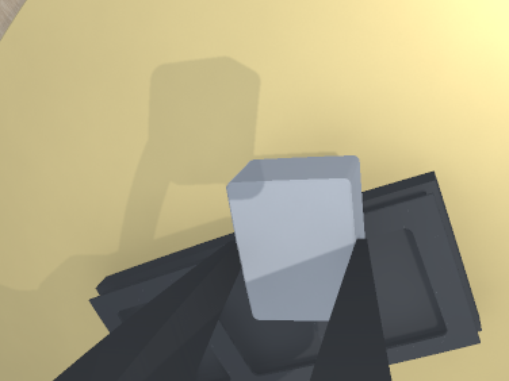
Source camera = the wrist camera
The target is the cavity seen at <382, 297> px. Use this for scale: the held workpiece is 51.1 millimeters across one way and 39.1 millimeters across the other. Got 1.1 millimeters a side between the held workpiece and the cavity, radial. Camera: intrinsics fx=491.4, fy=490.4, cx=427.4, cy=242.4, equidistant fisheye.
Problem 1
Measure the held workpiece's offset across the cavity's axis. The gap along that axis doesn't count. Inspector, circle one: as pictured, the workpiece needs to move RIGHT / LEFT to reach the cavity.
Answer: Right
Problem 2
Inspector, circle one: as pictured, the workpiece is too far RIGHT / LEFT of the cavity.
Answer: Left
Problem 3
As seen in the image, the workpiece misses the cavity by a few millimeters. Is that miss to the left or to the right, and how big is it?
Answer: To the left, 33.2 mm
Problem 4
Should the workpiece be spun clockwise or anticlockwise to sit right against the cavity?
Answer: anticlockwise
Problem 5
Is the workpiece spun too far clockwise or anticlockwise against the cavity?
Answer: clockwise
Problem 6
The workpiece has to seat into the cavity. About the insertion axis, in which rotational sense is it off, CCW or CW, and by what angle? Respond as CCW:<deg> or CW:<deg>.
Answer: CW:16
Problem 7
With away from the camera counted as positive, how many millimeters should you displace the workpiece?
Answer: 28.2 mm
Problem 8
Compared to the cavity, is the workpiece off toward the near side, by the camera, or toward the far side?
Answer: Toward the near side, 28.2 mm.
